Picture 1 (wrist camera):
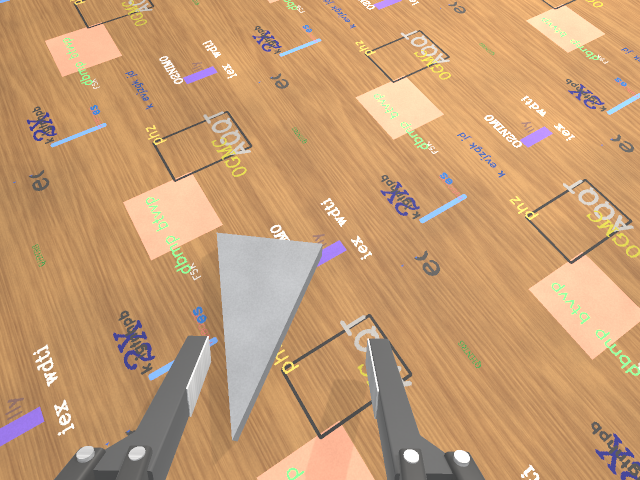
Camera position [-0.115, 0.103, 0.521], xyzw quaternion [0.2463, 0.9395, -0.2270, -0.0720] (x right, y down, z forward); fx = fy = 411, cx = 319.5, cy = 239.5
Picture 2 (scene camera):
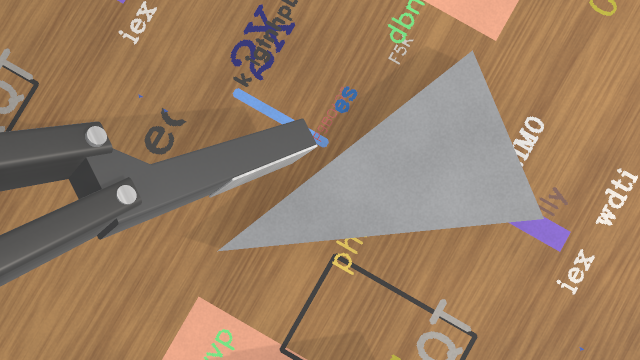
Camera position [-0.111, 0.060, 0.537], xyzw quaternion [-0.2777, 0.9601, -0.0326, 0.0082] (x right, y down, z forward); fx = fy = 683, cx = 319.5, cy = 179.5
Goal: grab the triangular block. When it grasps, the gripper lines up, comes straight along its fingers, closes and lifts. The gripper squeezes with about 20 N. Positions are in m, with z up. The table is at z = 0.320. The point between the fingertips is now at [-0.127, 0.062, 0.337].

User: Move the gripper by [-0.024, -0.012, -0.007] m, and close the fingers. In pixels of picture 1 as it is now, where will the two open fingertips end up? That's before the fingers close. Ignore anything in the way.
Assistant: [250, 304] and [392, 307]

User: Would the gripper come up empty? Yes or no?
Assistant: Yes

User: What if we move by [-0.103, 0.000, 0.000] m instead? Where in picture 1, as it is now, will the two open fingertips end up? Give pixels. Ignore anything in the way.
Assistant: [401, 247] and [537, 250]

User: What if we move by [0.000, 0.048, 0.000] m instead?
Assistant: [257, 455] and [431, 457]

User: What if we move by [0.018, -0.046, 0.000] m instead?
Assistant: [137, 281] and [282, 284]

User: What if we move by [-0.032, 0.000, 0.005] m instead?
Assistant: [275, 310] and [428, 312]

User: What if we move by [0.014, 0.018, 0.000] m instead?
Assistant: [194, 402] and [360, 405]

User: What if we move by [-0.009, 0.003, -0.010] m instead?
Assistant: [234, 350] and [382, 352]
